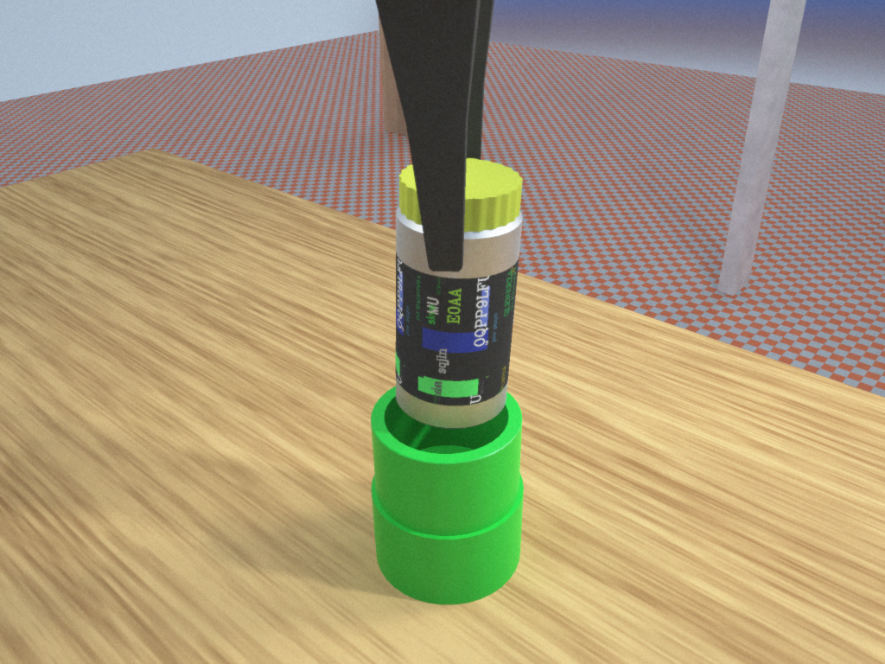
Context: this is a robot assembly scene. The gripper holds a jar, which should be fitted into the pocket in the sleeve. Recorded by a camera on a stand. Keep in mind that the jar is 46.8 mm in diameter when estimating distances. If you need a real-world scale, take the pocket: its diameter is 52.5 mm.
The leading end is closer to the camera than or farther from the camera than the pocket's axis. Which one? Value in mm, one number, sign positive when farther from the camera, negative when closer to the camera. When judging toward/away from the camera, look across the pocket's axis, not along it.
5.2

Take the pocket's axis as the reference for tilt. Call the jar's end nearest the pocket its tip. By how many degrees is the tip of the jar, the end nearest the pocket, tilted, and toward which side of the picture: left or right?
3° to the left

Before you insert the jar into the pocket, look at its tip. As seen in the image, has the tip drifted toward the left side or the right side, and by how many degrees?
The left side, 3 degrees

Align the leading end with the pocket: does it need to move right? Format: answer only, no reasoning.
no

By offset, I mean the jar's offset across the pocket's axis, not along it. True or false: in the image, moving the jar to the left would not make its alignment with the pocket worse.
True

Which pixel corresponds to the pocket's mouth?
[446, 414]

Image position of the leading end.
[450, 397]

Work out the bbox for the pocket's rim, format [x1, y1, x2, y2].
[384, 380, 508, 453]

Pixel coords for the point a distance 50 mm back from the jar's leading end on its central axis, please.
[455, 293]

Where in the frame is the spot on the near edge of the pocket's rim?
[446, 453]

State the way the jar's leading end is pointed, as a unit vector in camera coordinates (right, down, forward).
[-0.03, 0.86, 0.51]

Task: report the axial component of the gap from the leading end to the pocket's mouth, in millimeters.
4.7 mm

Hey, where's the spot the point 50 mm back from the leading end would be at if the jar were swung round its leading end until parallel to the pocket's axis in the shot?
[449, 293]

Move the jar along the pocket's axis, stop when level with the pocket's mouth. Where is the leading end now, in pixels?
[450, 407]
